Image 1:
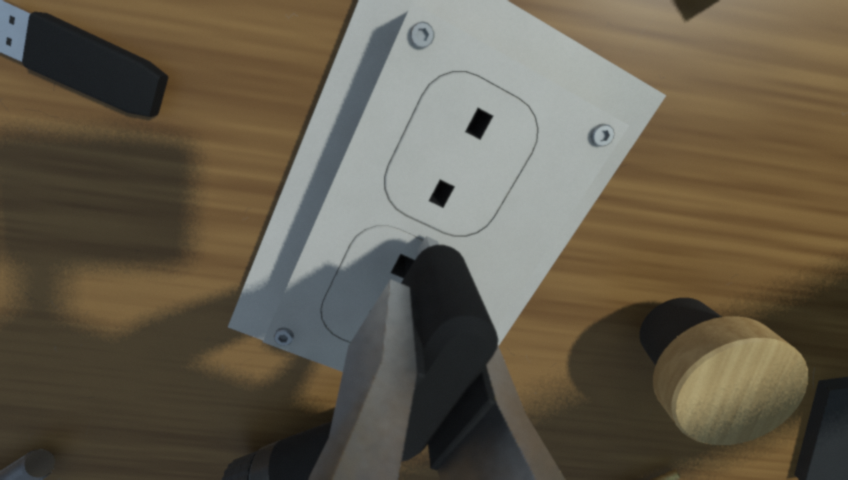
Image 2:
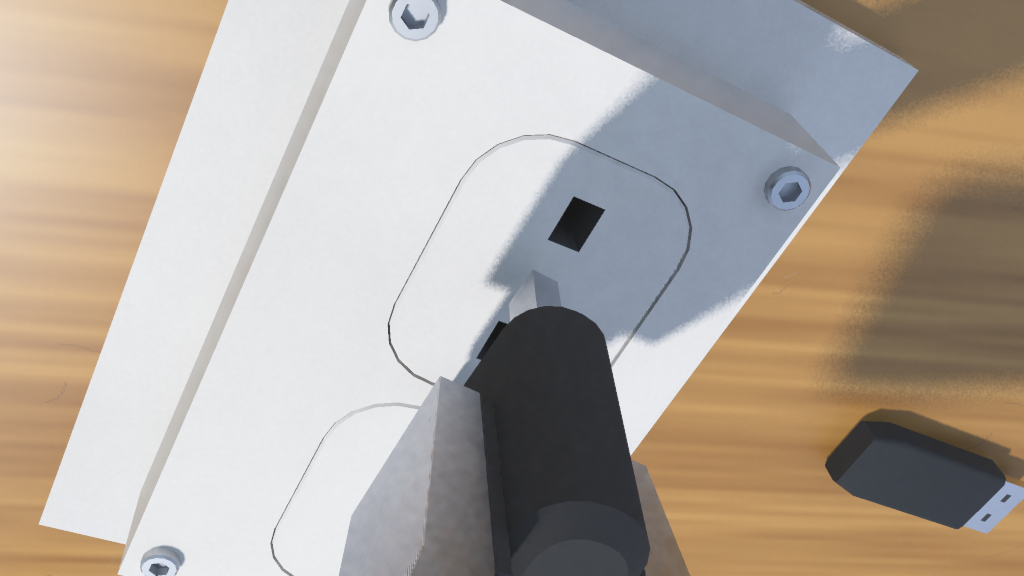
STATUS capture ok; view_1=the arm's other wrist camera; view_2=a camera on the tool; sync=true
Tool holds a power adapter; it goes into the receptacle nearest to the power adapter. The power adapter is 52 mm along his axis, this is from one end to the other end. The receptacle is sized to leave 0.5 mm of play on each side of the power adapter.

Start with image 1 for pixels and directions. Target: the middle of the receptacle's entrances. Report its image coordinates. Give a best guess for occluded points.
(387, 294)
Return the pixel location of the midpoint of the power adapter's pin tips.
(408, 275)
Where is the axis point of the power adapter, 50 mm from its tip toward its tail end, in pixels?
(430, 395)
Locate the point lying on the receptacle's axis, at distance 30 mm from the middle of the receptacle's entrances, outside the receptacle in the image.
(382, 353)
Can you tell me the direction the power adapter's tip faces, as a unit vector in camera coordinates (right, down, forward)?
[-0.12, -0.41, 0.90]
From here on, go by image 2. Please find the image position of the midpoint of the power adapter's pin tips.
(492, 348)
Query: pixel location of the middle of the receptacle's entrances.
(538, 287)
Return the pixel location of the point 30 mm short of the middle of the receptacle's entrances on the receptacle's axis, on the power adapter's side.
(576, 429)
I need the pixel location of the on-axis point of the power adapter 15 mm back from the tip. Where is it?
(495, 414)
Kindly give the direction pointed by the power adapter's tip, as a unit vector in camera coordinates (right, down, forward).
[-0.04, -0.53, 0.85]
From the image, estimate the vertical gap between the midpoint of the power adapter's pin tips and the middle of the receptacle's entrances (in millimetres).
2.9 mm
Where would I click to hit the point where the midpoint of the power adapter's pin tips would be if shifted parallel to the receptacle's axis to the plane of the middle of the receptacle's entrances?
(490, 335)
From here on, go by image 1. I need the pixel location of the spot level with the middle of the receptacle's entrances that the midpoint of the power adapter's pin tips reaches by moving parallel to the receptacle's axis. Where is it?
(408, 271)
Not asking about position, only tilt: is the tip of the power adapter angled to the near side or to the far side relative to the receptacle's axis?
Near side
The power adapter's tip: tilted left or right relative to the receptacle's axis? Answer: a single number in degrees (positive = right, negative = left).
-5
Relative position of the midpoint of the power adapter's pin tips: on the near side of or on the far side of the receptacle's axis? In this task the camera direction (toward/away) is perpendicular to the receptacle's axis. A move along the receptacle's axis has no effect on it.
Near side
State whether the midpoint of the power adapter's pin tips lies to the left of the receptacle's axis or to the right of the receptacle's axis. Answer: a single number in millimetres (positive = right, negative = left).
6.2
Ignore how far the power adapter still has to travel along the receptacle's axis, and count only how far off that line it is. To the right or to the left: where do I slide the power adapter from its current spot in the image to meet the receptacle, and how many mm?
To the left, 6.2 mm
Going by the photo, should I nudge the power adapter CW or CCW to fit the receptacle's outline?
Nudge it 3° CCW.
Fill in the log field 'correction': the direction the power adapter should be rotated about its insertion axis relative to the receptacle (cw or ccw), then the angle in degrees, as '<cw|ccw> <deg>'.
ccw 3
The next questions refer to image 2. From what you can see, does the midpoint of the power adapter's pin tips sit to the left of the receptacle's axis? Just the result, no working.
Yes
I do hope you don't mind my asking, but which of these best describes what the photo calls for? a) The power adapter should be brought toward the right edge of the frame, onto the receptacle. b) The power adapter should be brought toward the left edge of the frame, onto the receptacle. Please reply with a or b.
a
